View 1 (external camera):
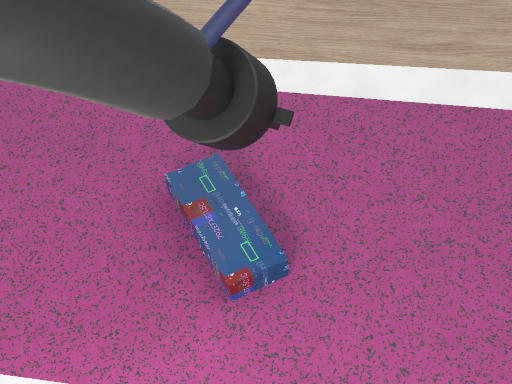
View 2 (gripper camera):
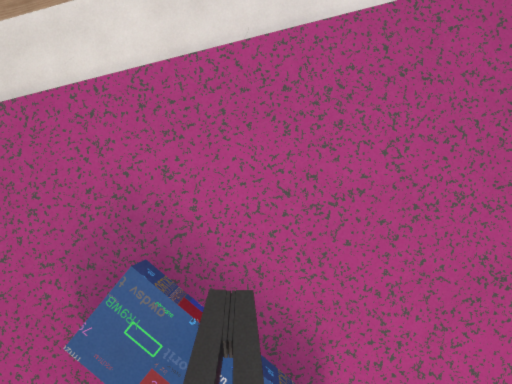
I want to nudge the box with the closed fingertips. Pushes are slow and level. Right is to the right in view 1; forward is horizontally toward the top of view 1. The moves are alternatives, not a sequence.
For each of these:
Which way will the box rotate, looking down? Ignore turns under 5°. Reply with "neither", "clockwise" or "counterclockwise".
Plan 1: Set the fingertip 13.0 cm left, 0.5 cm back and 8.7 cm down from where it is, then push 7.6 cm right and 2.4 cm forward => clockwise
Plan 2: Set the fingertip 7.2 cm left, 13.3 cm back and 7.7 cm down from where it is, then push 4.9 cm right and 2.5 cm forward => counterclockwise
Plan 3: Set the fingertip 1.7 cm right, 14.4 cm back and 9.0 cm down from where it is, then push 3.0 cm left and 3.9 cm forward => neither
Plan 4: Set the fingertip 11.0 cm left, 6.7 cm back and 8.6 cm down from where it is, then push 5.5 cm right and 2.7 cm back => counterclockwise
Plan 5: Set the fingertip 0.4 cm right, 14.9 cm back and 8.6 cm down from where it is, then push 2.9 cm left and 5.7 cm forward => neither
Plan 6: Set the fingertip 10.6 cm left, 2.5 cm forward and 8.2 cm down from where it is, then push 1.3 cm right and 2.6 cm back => neither
